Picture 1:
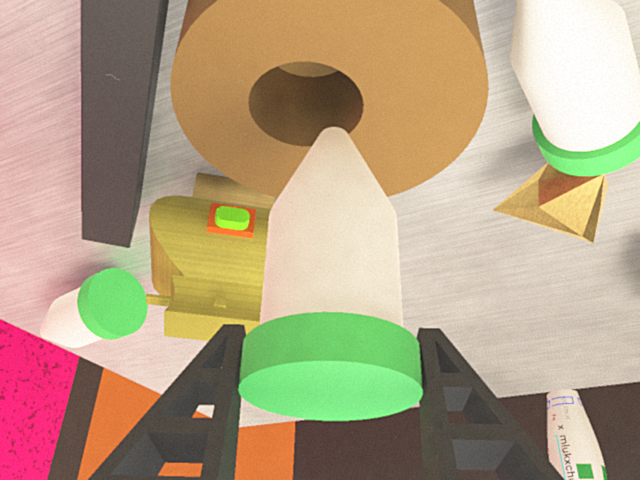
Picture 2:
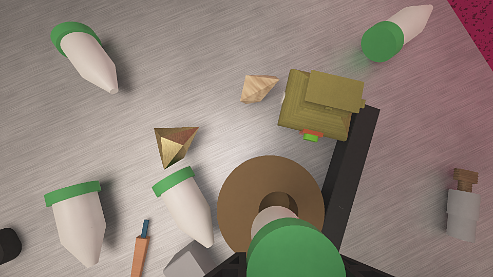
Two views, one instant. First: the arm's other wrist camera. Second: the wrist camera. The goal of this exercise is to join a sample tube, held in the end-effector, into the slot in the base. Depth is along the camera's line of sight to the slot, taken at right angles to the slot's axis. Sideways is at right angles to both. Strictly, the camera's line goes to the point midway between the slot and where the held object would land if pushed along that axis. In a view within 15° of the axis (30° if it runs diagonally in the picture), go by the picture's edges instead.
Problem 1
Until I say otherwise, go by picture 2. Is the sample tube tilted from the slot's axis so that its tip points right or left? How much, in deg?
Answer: 0 degrees

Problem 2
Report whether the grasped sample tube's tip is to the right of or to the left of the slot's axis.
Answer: Left
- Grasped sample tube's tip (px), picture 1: (334, 137)
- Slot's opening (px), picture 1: (306, 107)
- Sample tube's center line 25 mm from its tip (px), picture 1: (332, 218)
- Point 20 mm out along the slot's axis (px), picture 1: (303, 165)
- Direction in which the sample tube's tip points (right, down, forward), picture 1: [0.02, -0.84, 0.54]
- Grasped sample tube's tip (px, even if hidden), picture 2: (270, 217)
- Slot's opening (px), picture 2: (278, 211)
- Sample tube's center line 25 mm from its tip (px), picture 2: (276, 231)
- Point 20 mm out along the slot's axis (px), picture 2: (283, 220)
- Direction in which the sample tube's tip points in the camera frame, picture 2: [0.00, 0.12, 0.99]
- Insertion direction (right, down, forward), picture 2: [0.00, 0.12, 0.99]
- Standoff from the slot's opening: 11.4 mm
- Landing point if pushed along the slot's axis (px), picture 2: (268, 213)
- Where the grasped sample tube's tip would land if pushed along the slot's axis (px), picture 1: (334, 104)
